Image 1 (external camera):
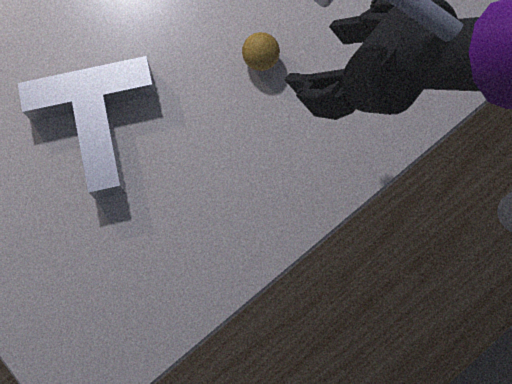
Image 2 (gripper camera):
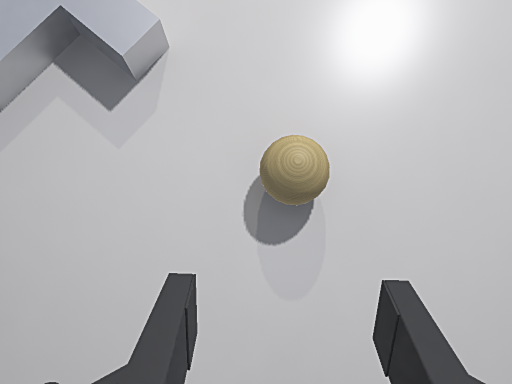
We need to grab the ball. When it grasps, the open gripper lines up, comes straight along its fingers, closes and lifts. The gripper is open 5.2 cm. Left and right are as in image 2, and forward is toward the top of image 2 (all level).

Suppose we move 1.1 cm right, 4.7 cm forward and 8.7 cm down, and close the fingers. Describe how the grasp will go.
It slips out as the fingers close.

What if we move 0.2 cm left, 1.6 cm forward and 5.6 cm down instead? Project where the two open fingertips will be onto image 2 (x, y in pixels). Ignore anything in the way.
(210, 259) and (332, 263)

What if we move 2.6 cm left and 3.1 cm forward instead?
(113, 198) and (285, 204)
